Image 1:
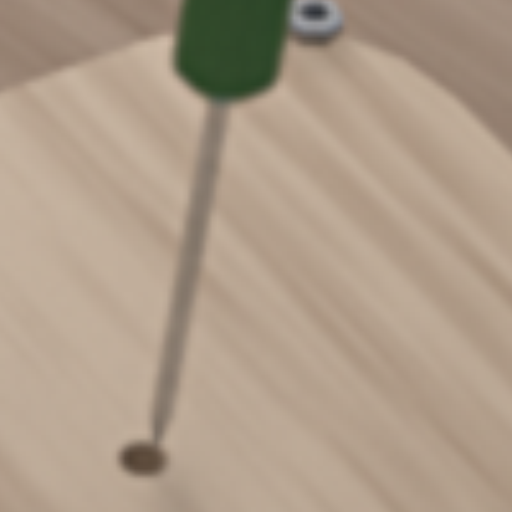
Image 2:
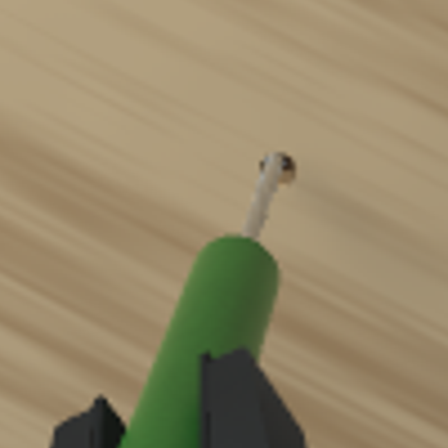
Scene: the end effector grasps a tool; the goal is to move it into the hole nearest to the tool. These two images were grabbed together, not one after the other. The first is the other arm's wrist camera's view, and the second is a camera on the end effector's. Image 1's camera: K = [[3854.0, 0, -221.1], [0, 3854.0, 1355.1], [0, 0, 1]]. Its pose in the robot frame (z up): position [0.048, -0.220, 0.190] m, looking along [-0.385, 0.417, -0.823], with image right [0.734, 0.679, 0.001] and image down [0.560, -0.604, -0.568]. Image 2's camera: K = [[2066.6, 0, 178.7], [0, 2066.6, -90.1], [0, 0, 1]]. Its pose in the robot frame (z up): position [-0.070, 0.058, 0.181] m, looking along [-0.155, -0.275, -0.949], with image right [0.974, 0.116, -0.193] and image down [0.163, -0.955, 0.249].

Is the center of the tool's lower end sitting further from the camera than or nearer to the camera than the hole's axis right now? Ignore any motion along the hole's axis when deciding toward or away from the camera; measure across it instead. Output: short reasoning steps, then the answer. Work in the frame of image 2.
Image 2: tip at [278, 153], hole at [278, 170]
Image 1: tip at [156, 443], hole at [143, 458]
Let g be the gap along the axis, d the offset away from image 2's camera, and s the offset to the right in image 2
s ≈ -0.7 mm
In image 2 it looks -1.6 mm out along the axis: 0.4 g + 0.92 d = -1.6
In image 1 it looks 1.3 mm out along the axis: 0.74 g - 0.44 d - 0.5 s = 1.3
Solving: g = 0.2 mm, d = -1.8 mm
So: nearer
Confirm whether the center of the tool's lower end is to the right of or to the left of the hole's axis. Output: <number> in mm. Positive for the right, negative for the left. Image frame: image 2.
-0.7
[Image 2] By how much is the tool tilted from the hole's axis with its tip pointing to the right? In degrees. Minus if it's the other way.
-1
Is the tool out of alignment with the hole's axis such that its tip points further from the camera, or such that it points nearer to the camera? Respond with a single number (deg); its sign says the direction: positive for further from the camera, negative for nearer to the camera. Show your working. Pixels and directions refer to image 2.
If it were straight, the tool would be seen about 23° from end-on
It's seen about 19° from end-on
Its back end leans 23 - 19 = 4° nearer to the camera, so its tip points further from the camera
So: 4
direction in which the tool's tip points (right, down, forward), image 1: [-0.06, 0.58, 0.81]
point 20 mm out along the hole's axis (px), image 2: [248, 245]
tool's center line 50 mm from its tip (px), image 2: [213, 342]
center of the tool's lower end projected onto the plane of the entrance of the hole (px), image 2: [278, 153]
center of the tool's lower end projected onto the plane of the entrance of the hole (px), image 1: [156, 444]
